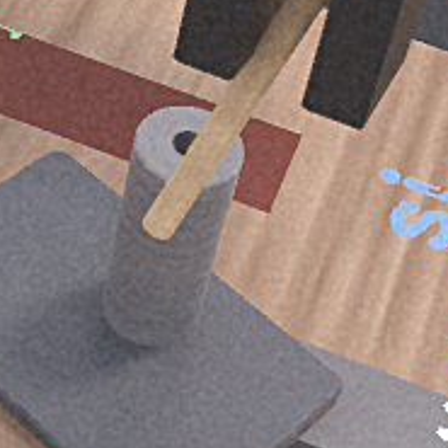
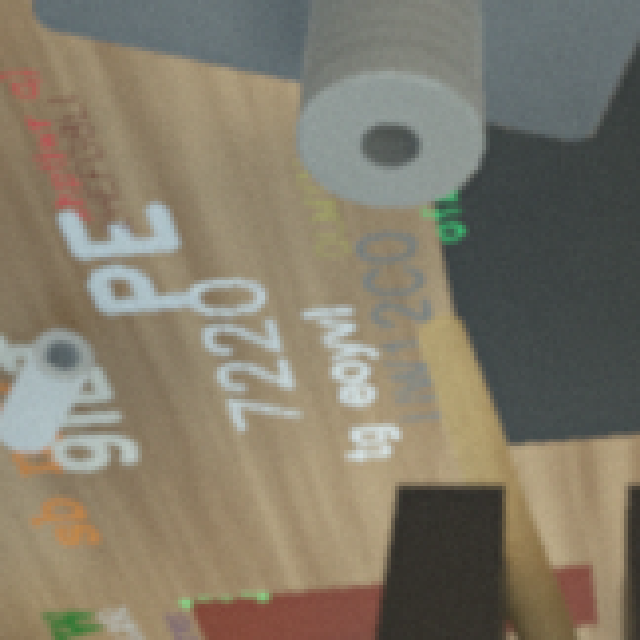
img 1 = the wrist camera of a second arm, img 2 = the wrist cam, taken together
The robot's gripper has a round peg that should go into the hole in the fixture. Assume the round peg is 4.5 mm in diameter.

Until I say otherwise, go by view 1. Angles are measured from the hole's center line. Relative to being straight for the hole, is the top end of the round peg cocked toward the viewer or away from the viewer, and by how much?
Away from the viewer, 8.8°

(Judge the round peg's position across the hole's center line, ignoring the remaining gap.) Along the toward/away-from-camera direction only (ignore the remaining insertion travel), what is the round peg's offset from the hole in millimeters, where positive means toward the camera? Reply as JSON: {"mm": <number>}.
{"mm": 21}

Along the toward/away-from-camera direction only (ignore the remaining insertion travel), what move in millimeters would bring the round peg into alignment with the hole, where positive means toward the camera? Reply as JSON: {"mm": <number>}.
{"mm": -21}

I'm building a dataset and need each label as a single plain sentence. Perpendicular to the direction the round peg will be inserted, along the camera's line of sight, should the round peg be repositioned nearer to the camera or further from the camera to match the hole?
It should be repositioned further from the camera.

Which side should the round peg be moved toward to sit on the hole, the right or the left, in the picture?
right

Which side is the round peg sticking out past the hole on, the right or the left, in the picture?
left

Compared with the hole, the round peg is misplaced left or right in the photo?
Left

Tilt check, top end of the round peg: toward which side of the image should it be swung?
Left
